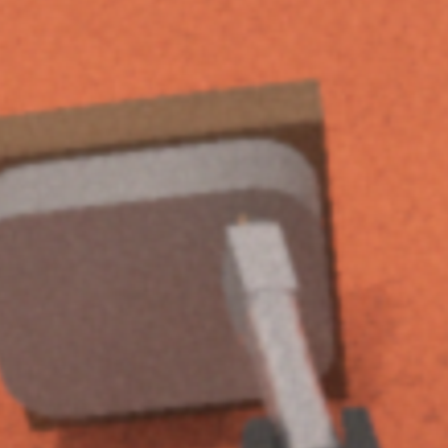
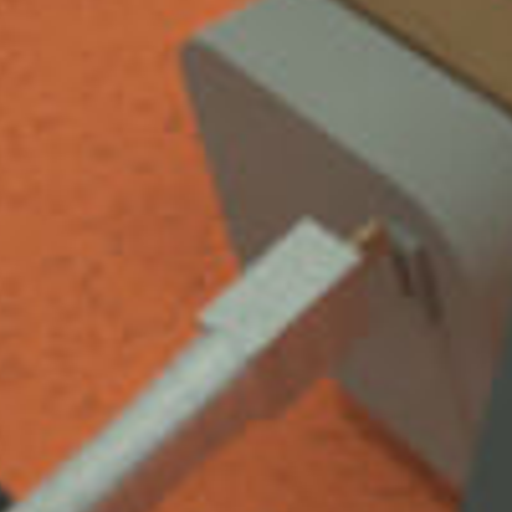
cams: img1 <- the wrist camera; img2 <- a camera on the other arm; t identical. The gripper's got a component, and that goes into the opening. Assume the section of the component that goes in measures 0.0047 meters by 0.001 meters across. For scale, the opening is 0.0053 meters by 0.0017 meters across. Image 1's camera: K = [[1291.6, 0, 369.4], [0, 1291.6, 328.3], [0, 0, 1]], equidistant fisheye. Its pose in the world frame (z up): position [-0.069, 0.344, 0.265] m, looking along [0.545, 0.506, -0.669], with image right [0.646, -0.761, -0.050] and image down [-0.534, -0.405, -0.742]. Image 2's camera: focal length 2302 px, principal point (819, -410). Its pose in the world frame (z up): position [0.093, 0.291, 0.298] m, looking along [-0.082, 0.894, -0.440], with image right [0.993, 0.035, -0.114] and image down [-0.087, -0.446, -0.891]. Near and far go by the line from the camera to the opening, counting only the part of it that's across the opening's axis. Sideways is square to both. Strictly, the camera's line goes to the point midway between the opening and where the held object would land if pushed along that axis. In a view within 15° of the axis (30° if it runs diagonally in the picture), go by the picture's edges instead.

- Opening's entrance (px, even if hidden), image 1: (253, 252)
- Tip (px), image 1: (241, 227)
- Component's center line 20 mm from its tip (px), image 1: (269, 321)
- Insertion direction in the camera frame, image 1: [-0.10, -0.66, 0.74]
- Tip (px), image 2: (384, 233)
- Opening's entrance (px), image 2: (403, 275)
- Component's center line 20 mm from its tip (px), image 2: (224, 379)
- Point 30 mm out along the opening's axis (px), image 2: (124, 466)
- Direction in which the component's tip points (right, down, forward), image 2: [0.59, -0.47, 0.66]
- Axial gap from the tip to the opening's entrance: 0.3 mm
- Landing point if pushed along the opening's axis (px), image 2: (386, 231)
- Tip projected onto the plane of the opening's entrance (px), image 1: (241, 226)

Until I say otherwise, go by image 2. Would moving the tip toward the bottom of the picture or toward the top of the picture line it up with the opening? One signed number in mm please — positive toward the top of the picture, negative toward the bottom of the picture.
-4.4

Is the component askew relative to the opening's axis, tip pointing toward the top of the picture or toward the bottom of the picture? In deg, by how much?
9° up

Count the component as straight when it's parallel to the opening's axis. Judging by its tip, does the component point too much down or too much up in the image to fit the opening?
up

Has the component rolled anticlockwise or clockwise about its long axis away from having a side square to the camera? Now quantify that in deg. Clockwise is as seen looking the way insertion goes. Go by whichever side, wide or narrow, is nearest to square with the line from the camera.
Can't tell exactly from this view: somewhere between 23° anticlockwise and 71° anticlockwise. I'd look again from closer, or from another side.

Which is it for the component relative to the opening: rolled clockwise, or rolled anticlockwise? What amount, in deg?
Hard to tell from this view: probably between 33° clockwise and 2° anticlockwise. A closer look or another angle would help.
